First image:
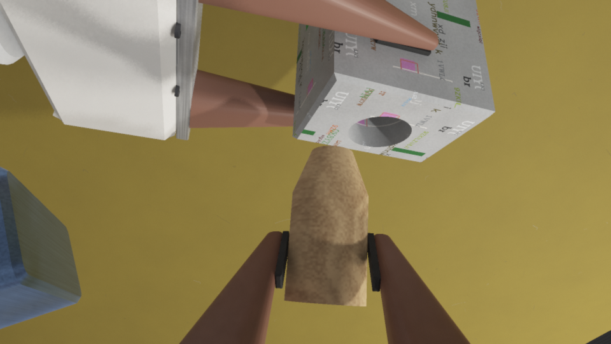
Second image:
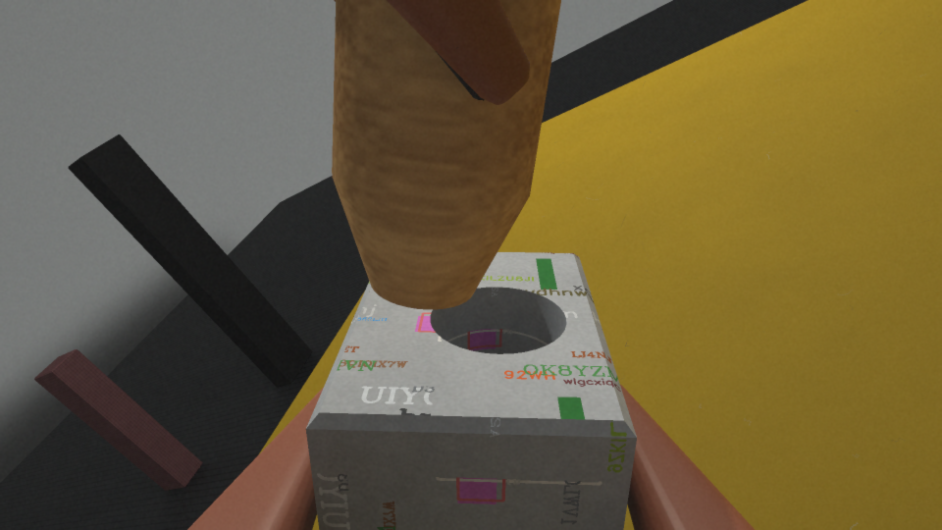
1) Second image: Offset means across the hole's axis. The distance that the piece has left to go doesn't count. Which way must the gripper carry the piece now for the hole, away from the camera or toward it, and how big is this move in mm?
Away from the camera, 23.8 mm.
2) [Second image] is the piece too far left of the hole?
yes
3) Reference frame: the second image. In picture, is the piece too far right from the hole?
No
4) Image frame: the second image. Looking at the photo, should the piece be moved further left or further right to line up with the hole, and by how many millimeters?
Further right, 11.8 mm
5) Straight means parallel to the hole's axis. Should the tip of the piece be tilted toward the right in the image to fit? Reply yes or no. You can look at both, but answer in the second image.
yes
